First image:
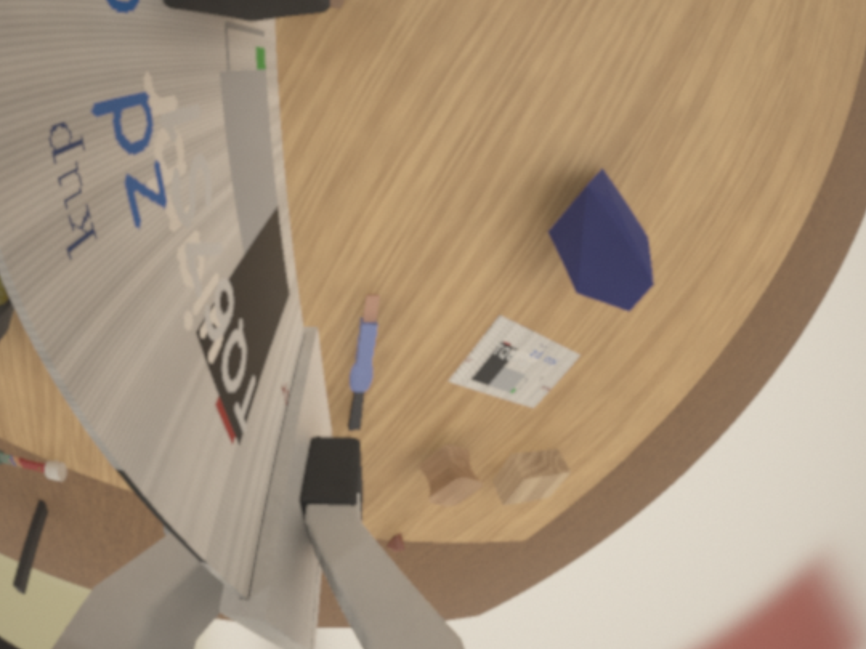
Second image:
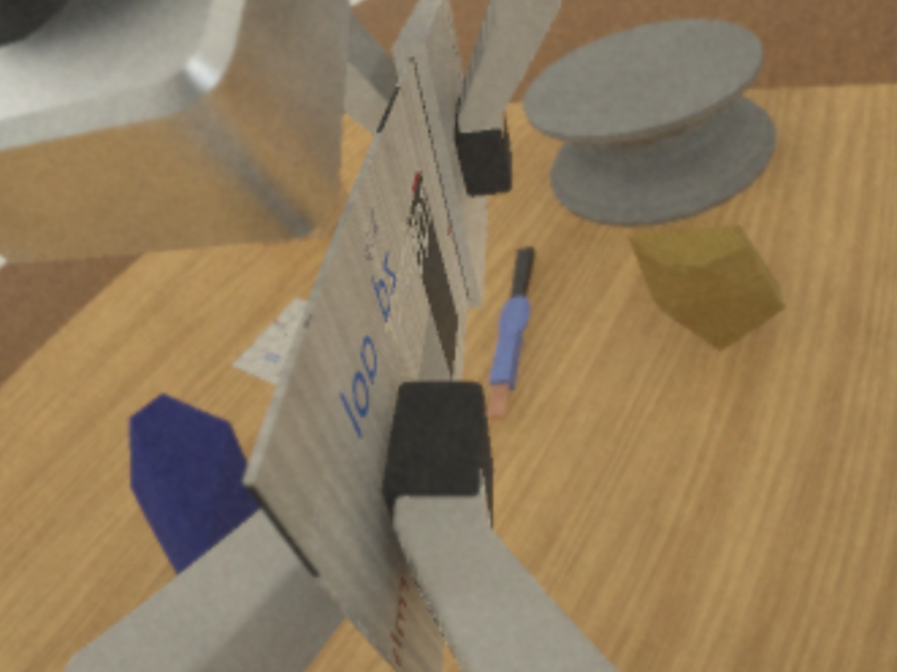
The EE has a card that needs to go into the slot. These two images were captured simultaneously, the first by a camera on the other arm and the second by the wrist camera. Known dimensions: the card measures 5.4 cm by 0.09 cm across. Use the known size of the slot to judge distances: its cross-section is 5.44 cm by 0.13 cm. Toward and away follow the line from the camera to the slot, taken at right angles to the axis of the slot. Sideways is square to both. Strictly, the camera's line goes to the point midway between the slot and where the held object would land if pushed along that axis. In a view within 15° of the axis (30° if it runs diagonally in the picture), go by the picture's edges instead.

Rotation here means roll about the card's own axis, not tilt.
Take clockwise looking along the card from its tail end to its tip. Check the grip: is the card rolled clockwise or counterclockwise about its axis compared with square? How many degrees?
Counterclockwise, 6°
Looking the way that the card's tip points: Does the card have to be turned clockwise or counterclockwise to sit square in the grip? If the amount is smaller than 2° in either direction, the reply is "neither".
Clockwise
